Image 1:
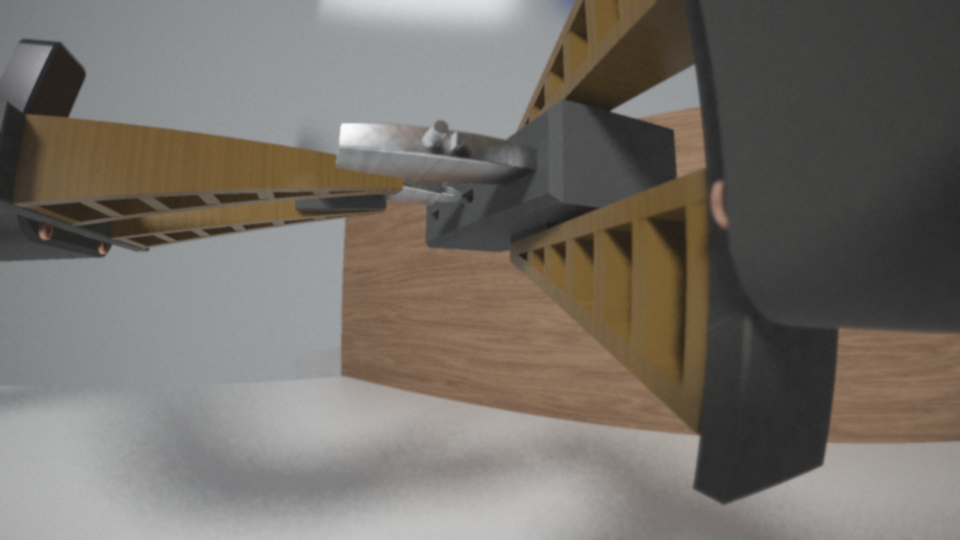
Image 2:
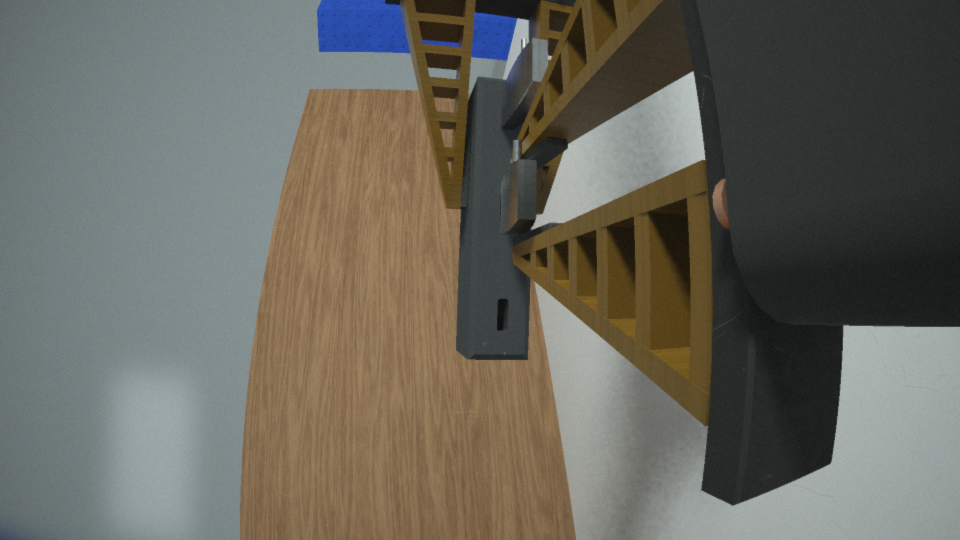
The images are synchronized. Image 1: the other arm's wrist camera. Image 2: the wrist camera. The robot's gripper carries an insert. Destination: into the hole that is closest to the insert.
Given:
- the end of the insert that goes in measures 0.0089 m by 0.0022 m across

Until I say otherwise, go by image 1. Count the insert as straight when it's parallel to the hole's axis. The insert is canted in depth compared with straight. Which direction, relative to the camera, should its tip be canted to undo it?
Away from the camera
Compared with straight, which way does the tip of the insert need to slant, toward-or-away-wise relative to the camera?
Away from the camera
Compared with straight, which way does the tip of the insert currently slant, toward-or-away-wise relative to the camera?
Toward the camera
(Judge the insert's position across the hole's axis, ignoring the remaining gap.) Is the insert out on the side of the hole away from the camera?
Yes
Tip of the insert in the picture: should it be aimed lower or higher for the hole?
higher
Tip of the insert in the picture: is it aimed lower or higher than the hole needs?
lower
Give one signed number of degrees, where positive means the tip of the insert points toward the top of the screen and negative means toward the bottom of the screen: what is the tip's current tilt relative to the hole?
-6
